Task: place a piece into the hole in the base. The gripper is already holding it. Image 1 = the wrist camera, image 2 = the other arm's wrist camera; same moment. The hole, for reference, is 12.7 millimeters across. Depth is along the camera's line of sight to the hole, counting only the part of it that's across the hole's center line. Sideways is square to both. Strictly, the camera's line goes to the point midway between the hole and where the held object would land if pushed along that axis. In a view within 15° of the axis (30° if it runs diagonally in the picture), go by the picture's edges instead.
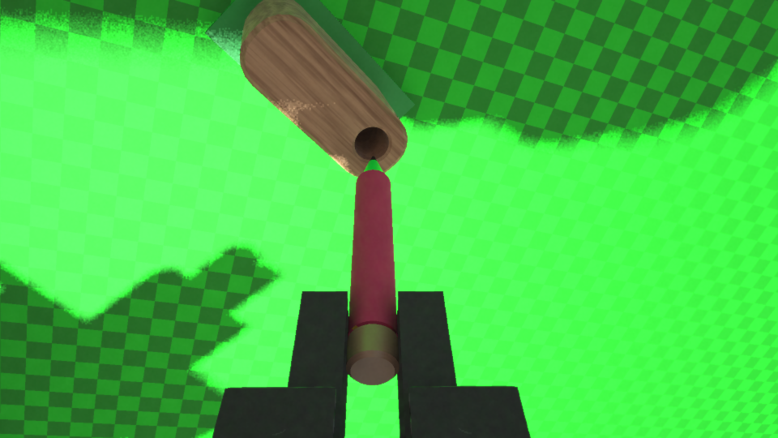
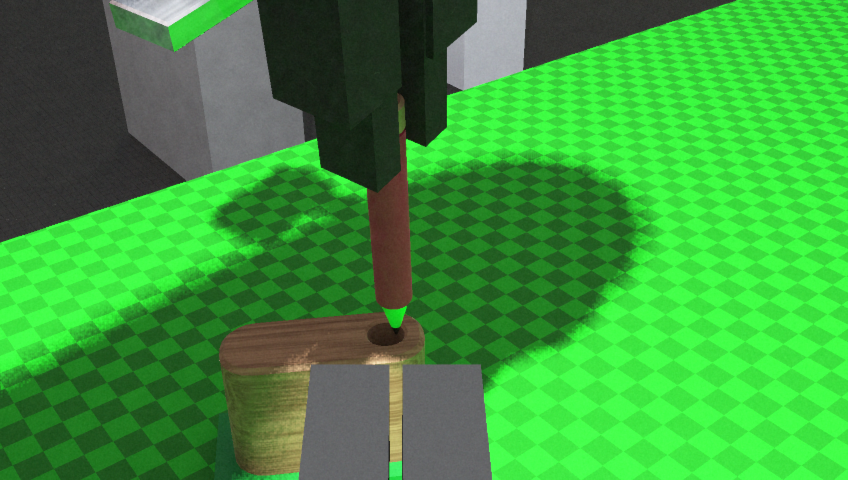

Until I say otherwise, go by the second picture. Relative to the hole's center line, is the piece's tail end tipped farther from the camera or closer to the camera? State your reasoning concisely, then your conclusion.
If it were straight, the piece would be seen about 52° from end-on
It's seen about 40° from end-on
Its tail end leans 52 - 40 = 12° closer to the camera, so its leading end points farther from the camera
So: closer
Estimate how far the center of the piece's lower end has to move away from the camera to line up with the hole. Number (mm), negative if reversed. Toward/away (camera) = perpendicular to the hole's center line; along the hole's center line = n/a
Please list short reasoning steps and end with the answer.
The second picture: leading end at (396, 332), hole at (385, 332)
The first picture: leading end at (373, 157), hole at (372, 144)
Let g be the gap along the axis, d the offset away from the second picture's camera, and s the offset to the right in the second picture
s ≈ 3.5 mm
In the second picture it looks -0.4 mm out along the axis: 0.79 g + 0.61 d = -0.4
In the first picture it looks -1.7 mm across the axis (right is positive): 0.97 d + 0.23 s = -1.7
Solving: g = 1.5 mm, d = -2.6 mm
So: 2.6
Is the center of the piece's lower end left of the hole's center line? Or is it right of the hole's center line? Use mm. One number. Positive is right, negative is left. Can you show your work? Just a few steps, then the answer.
Leading end at (396, 332), hole at (385, 332)
Gap along the axis ≈ 1.5 mm
Pushed straight in, it lands at (396, 336)
Its miss has a component of 10.5 px right
Scale that way ≈ 3.01 px/mm
Offset = 10.5 / 3.01 = 3.5 mm
So: 3.5
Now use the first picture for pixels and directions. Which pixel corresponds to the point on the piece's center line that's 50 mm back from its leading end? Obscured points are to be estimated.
(373, 244)
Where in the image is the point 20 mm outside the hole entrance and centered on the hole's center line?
(383, 167)
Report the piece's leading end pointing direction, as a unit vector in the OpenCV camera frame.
[-0.02, -0.59, 0.81]
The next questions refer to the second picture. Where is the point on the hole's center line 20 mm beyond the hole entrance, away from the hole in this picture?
(383, 283)
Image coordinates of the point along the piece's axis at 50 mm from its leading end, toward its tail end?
(389, 223)
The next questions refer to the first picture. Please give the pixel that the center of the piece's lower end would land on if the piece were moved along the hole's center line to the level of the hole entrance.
(372, 155)
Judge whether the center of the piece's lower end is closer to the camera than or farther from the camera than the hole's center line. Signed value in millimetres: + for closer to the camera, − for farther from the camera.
-4.0
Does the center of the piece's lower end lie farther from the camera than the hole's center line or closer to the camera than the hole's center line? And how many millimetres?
farther, 4.0 mm
